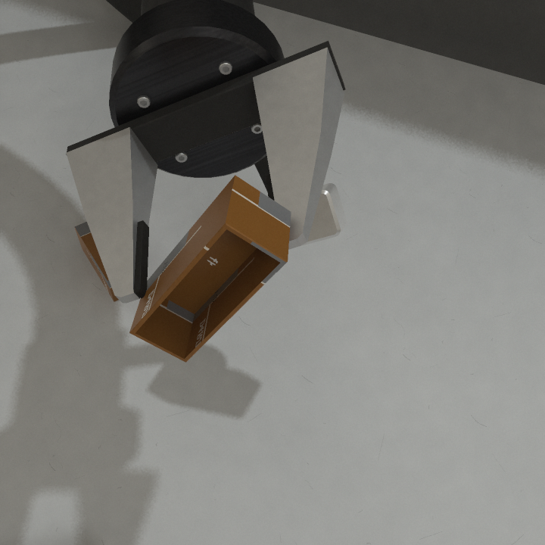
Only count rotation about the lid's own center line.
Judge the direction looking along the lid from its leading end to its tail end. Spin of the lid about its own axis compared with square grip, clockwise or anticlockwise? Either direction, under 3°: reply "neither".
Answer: Anticlockwise
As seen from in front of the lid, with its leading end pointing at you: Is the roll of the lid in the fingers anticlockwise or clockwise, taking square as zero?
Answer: Anticlockwise
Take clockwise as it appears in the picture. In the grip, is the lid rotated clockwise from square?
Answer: No
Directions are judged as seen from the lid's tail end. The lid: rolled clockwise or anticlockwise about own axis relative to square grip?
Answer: Clockwise
